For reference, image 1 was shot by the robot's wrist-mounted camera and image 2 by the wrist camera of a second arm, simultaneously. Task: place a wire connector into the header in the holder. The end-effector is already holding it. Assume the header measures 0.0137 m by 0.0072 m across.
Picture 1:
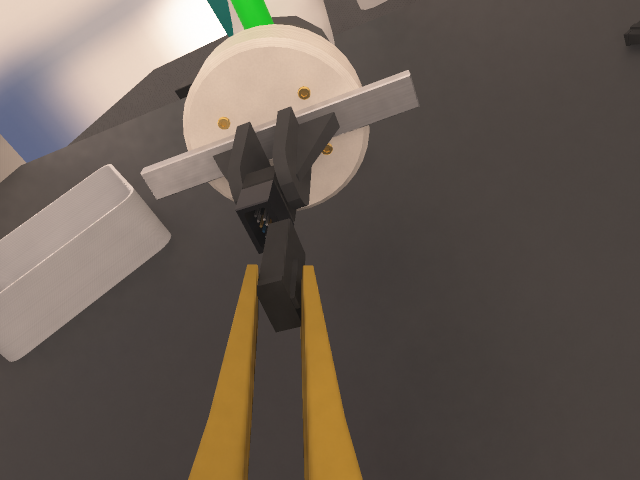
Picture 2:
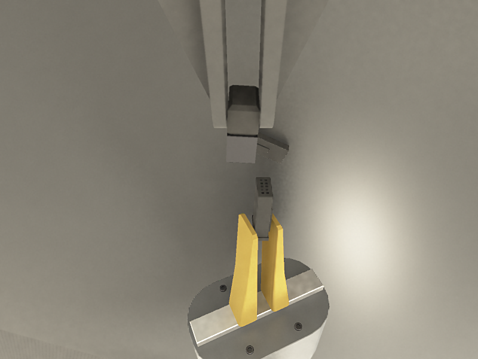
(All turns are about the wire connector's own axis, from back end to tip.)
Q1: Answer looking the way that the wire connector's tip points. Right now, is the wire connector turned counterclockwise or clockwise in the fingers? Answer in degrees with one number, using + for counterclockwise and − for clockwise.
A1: 22

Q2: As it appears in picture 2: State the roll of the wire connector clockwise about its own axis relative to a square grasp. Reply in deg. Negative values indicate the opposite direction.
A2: 22

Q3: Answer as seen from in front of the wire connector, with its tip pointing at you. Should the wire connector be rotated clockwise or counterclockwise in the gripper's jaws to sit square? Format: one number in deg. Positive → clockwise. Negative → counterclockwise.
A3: -22
